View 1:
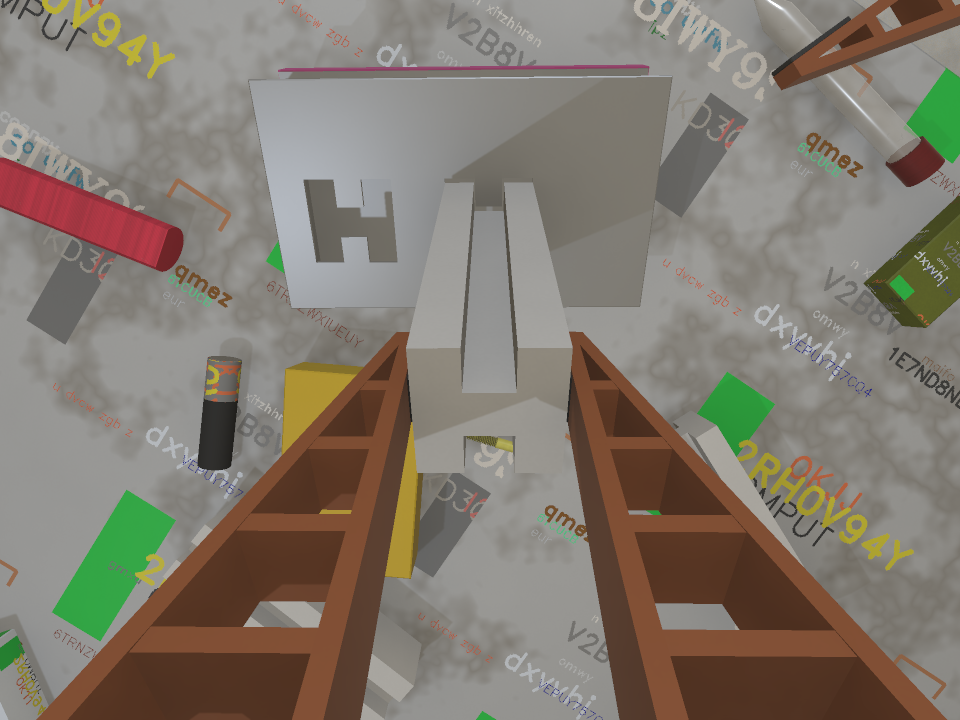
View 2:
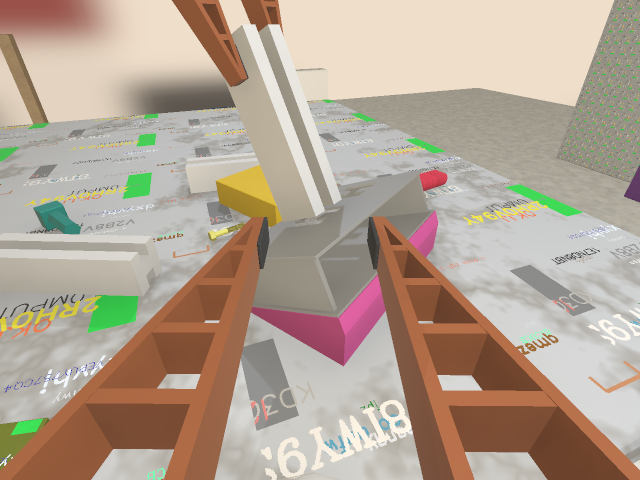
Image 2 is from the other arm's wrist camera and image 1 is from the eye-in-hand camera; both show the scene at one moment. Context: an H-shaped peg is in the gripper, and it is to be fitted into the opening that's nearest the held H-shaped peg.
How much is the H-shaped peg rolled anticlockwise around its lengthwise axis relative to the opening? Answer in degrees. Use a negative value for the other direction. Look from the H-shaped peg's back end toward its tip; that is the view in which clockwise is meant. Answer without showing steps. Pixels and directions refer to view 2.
0.0

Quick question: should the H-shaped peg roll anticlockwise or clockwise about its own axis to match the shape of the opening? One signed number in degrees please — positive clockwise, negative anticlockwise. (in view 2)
0.0

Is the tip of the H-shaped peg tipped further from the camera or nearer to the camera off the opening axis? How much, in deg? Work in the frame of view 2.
Nearer, 1.2°

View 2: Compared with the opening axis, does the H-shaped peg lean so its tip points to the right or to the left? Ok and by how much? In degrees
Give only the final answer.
Right, 1.0°

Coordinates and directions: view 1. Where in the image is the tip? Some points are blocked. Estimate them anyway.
(489,225)

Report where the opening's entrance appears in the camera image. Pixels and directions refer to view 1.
(488,221)

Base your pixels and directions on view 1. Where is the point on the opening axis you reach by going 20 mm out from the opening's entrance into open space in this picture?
(488,239)

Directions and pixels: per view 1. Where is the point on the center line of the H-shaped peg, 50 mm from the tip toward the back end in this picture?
(489,281)

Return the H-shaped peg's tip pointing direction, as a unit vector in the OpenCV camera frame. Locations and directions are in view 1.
[0.01, -0.52, 0.85]

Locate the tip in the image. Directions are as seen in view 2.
(312,210)

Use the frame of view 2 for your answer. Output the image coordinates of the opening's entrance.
(314,216)

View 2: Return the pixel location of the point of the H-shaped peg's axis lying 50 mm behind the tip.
(285,139)

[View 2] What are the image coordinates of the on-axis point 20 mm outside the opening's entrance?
(304,189)

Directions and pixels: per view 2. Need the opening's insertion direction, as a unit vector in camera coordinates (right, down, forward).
[0.34, 0.90, 0.27]

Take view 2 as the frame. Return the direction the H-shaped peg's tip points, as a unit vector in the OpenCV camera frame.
[0.35, 0.90, 0.25]

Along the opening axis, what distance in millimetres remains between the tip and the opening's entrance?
4.4 mm

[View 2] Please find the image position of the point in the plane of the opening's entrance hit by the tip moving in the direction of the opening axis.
(314,216)

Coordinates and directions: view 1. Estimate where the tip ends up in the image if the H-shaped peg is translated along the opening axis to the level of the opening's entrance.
(488,221)
